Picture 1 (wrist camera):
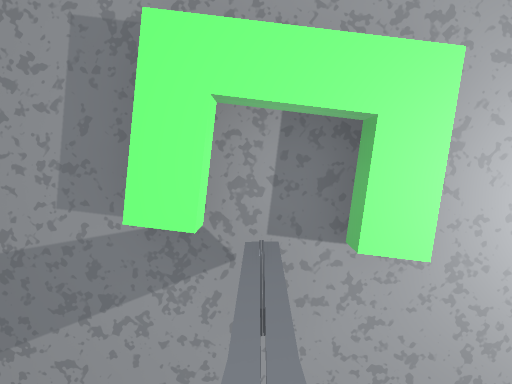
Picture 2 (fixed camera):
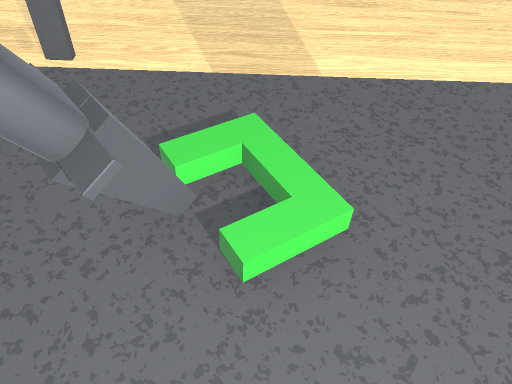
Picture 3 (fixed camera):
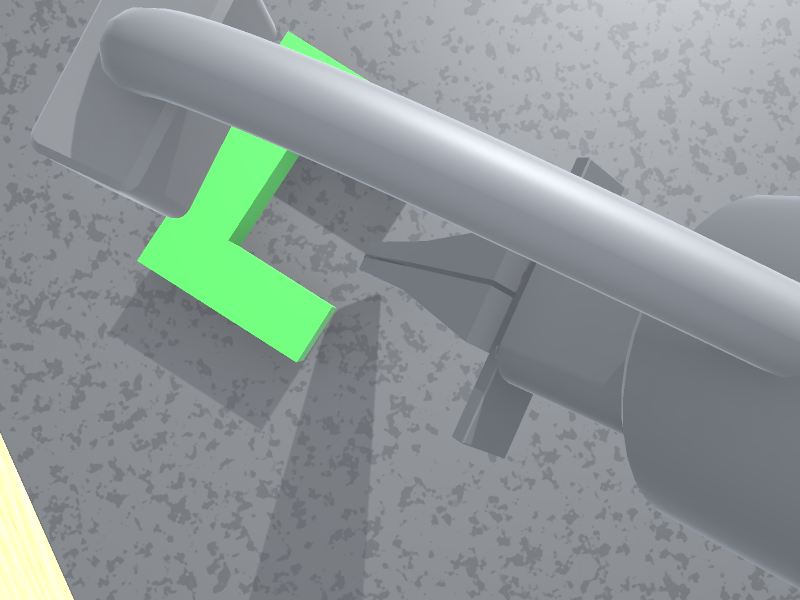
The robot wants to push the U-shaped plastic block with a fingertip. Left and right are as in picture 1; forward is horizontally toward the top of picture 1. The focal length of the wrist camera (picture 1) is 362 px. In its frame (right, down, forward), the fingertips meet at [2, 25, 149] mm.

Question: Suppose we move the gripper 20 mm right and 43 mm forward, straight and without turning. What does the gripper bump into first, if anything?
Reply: Nothing
